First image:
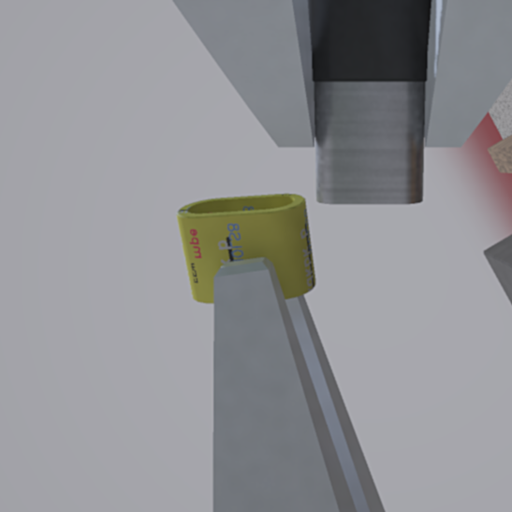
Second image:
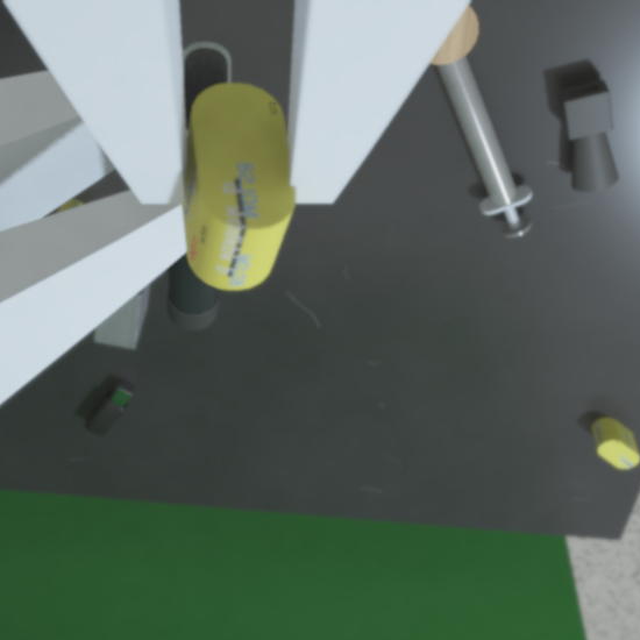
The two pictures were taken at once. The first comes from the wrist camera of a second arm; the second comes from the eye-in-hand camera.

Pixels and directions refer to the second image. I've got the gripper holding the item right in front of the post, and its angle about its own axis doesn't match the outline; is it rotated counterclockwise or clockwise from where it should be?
It's rotated 6° counterclockwise from where it should be.
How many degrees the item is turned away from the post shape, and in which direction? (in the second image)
6° counterclockwise
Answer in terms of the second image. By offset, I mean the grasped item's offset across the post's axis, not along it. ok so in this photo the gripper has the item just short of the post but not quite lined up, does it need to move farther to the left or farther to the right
farther to the left
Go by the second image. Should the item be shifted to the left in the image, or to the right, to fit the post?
It should be shifted to the left.
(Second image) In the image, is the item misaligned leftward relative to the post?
No
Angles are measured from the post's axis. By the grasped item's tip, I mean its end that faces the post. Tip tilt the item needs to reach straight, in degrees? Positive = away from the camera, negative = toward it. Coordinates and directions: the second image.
+6°
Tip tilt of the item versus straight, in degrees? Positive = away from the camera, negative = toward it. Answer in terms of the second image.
-6°
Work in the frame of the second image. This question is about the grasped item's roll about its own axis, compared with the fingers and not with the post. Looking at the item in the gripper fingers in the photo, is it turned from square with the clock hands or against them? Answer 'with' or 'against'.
against
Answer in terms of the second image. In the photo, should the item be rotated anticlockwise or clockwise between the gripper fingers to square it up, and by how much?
It should be rotated 6° clockwise between the fingers.
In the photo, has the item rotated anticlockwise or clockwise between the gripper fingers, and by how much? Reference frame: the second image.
It has rotated 6° anticlockwise between the fingers.
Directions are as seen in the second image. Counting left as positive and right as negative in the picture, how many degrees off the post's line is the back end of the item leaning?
-4°
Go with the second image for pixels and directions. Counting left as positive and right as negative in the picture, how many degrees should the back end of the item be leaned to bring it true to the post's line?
4°
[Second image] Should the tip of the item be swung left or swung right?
It should be swung right.
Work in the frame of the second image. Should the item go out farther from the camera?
Yes
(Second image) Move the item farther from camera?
Yes
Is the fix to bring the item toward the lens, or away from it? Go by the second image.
Away from the lens, 24 mm.
